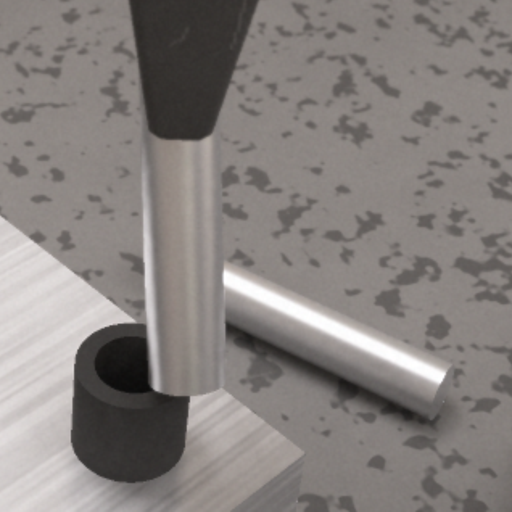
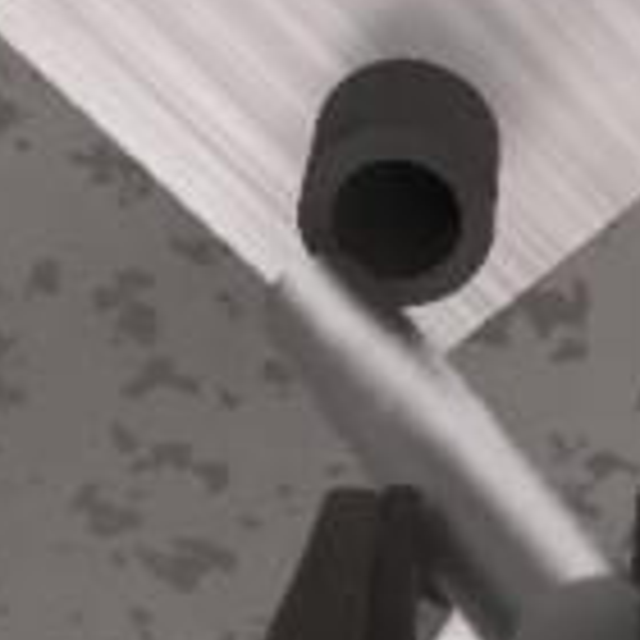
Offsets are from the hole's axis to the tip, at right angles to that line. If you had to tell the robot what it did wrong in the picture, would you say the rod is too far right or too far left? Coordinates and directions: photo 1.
I'd say it's too far right.
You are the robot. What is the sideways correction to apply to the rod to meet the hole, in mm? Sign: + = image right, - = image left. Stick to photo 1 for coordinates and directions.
-7.0 mm
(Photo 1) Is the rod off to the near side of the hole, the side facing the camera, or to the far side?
near
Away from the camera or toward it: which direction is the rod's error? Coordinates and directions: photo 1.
Toward the camera.
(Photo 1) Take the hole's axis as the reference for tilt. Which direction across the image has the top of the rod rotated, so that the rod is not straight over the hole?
Left
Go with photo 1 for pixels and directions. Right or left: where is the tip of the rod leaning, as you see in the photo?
right
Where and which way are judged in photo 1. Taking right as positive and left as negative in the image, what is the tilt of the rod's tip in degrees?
7°
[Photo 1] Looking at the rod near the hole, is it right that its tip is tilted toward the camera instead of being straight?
Yes
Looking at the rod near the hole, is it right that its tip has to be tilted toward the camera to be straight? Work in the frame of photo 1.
No
